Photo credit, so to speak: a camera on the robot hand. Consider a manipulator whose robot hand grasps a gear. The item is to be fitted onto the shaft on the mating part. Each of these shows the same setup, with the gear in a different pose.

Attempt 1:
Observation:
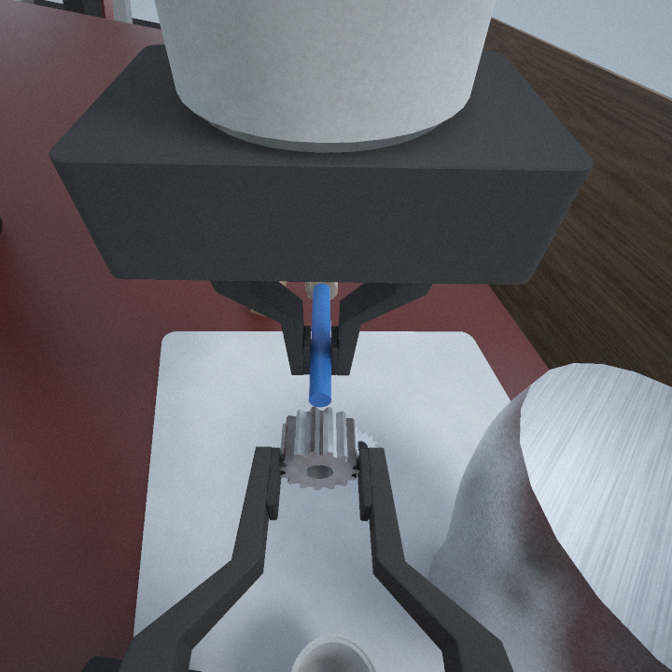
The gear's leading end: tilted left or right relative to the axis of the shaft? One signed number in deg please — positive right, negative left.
0
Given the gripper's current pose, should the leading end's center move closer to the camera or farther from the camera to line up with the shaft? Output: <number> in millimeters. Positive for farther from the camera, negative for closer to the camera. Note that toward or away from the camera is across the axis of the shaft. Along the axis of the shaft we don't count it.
0.0
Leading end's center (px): (319, 428)
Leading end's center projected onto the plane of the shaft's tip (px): (320, 400)
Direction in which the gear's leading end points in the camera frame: [0.00, -0.69, 0.72]

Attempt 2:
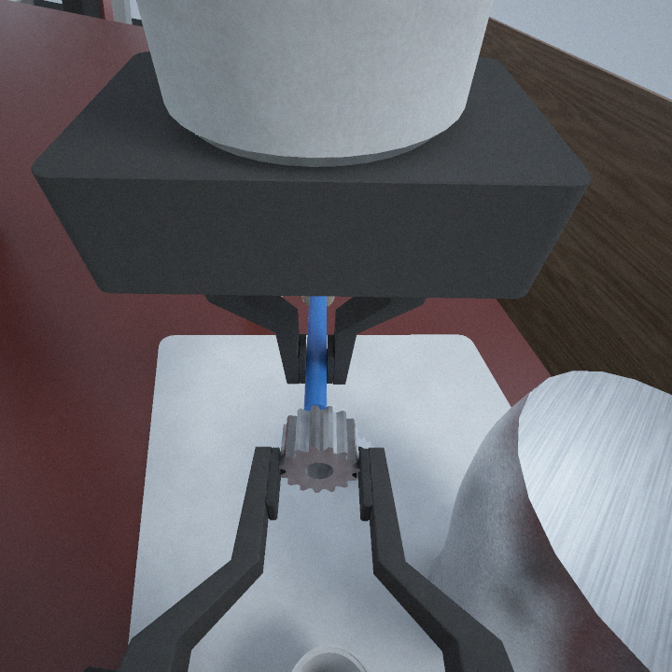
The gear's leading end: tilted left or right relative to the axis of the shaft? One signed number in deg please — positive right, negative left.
0
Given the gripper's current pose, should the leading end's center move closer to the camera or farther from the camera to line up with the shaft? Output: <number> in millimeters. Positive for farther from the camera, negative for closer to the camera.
0.1
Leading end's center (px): (320, 429)
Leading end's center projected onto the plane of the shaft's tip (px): (320, 410)
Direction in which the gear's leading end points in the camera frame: [0.01, -0.62, 0.79]

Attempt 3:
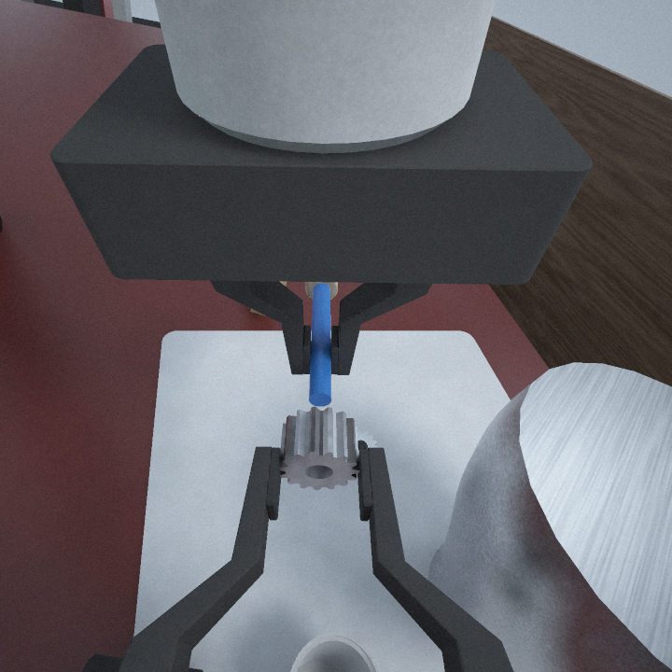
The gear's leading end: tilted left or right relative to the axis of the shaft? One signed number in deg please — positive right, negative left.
0
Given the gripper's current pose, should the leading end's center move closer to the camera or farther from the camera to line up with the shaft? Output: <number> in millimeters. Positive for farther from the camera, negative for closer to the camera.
0.2
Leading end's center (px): (319, 428)
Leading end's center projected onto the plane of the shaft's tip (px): (320, 399)
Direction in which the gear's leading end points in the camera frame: [0.00, -0.69, 0.72]

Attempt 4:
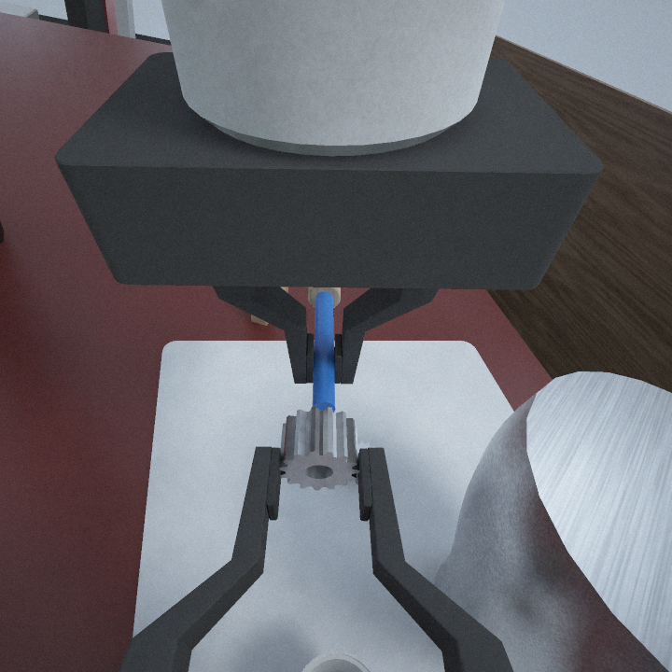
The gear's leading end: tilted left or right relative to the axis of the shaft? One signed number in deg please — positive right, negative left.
0
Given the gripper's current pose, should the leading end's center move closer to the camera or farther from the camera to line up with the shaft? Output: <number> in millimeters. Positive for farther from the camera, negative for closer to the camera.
0.3
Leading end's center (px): (319, 428)
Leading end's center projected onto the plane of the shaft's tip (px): (319, 408)
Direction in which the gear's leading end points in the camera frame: [0.00, -0.69, 0.72]
